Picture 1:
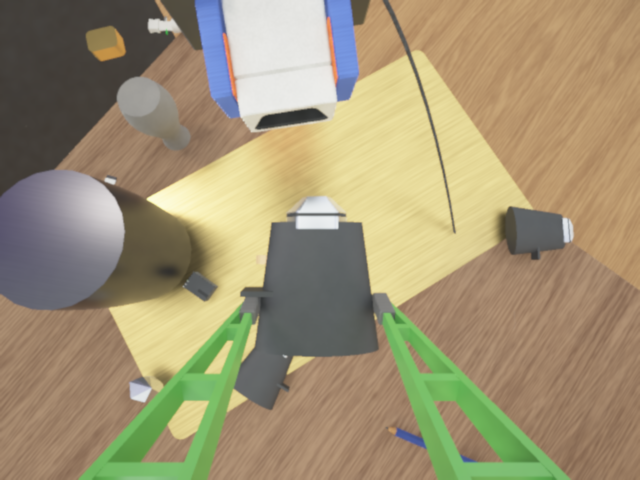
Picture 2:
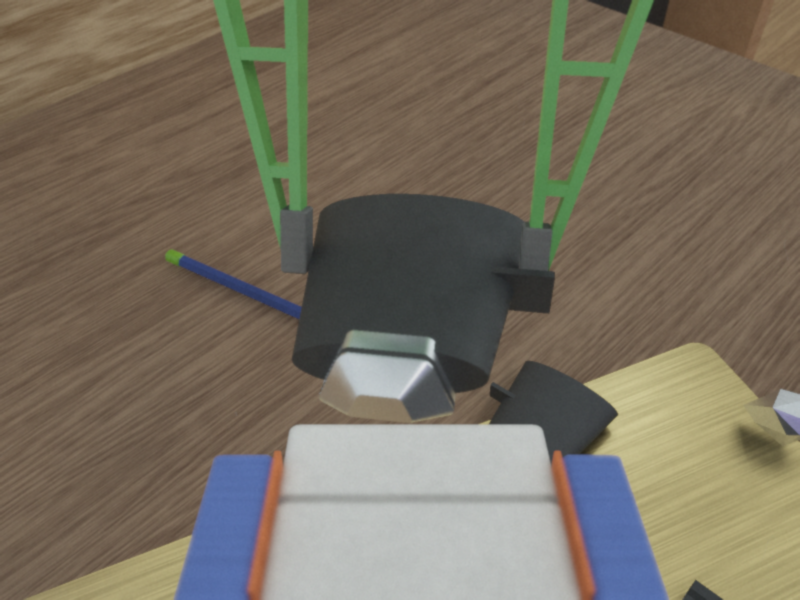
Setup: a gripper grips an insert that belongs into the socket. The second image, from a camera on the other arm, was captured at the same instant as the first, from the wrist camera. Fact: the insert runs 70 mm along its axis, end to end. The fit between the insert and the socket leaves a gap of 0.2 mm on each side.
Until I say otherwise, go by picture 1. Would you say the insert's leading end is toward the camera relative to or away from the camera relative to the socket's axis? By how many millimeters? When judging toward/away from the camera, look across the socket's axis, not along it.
Away, 15.6 mm
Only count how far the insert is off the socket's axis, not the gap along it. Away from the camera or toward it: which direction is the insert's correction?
Toward the camera.
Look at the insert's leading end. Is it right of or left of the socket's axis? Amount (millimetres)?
Right, 6.1 mm
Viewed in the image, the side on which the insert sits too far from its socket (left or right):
Right
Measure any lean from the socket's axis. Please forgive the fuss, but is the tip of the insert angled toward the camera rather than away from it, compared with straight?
No
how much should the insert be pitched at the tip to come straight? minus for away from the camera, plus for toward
+2°
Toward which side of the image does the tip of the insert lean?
Right
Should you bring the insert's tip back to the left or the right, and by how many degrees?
The left, 8°
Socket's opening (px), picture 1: [290, 118]
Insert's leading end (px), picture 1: [316, 197]
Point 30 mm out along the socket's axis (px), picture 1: [302, 196]
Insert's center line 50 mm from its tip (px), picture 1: [316, 306]
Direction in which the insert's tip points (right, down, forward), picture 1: [0.00, -1.00, -0.06]
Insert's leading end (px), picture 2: [379, 408]
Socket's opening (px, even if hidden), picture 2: [415, 474]
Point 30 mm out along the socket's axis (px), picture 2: [412, 345]
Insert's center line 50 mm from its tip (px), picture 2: [413, 265]
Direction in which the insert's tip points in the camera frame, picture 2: [-0.15, 0.59, -0.79]
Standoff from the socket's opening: 30.2 mm
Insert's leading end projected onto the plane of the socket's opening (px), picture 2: [374, 541]
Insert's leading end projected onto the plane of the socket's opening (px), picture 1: [306, 128]
